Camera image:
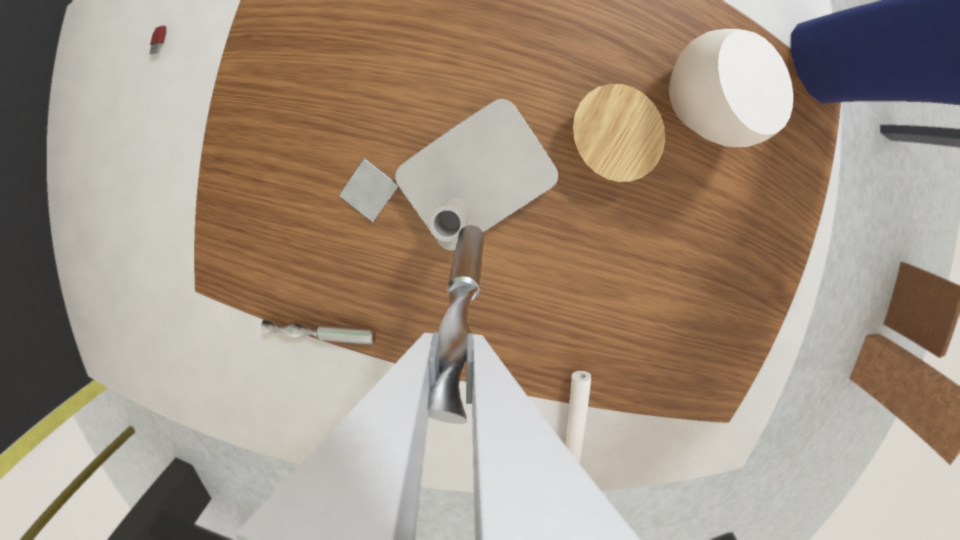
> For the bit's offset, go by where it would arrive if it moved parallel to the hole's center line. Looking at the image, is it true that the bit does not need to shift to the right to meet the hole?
Yes
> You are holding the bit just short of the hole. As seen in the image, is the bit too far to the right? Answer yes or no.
Yes
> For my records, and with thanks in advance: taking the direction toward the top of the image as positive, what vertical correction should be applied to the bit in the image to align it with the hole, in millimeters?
+5.2 mm
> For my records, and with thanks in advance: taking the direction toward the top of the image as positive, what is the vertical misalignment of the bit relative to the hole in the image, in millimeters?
-5.2 mm
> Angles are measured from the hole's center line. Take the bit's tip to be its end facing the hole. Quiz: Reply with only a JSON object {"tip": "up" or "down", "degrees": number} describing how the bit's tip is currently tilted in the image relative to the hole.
{"tip": "up", "degrees": 18}
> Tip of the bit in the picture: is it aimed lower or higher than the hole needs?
higher
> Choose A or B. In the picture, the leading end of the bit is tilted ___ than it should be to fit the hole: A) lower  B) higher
B
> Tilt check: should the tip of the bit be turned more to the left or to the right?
left
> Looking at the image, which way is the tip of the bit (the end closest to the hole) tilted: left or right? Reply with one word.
right
